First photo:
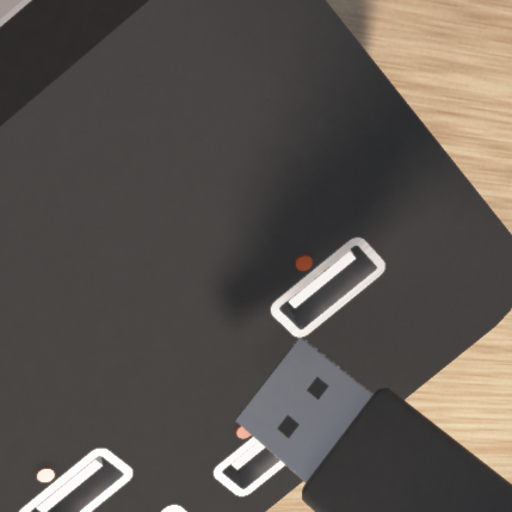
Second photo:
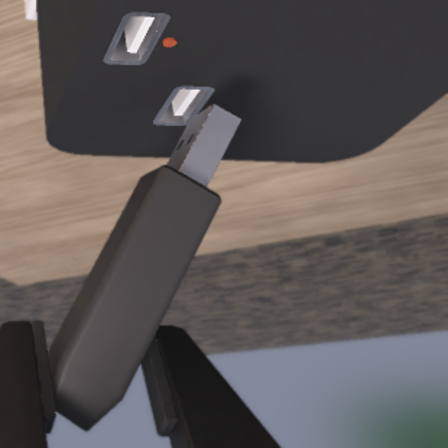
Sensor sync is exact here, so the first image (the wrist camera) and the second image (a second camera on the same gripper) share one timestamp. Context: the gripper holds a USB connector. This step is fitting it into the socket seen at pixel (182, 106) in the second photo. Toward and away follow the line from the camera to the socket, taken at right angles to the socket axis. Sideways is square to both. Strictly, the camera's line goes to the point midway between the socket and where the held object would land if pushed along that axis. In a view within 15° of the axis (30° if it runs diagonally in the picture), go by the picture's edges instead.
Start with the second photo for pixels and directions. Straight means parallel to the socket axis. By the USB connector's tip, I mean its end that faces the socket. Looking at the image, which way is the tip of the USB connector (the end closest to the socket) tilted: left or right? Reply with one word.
right
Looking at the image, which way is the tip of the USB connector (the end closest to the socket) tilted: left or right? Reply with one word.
right
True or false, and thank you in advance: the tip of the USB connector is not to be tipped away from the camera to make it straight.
False
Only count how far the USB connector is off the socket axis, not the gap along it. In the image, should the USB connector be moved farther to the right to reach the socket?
No
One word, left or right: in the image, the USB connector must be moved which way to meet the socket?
left
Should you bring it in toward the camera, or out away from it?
Out away from it
